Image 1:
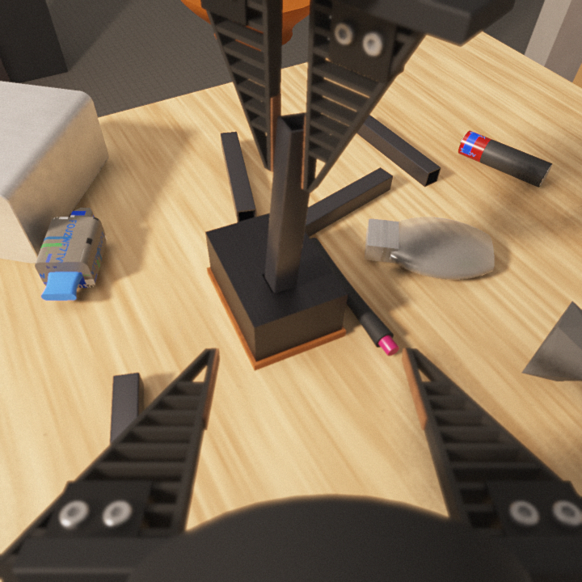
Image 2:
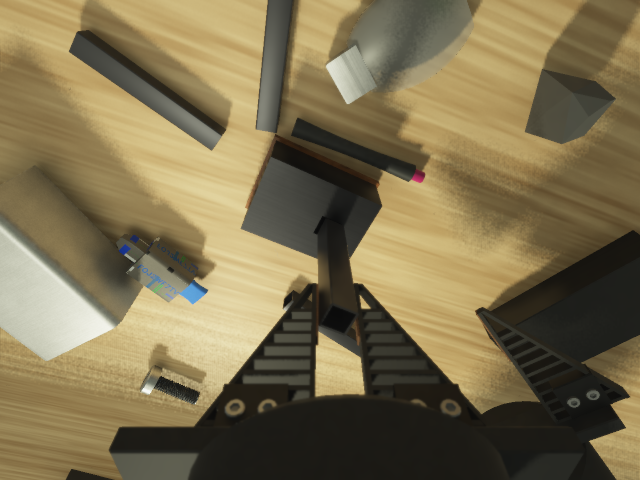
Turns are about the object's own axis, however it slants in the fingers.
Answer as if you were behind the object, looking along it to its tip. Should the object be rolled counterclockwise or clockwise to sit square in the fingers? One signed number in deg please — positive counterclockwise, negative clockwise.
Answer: 26

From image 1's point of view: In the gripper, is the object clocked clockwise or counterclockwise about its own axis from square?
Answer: clockwise

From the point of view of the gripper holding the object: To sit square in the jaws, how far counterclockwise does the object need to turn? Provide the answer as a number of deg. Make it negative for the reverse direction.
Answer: 26

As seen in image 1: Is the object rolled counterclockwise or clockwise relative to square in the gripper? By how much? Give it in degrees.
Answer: 26 degrees clockwise

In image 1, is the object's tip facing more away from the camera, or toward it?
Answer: away
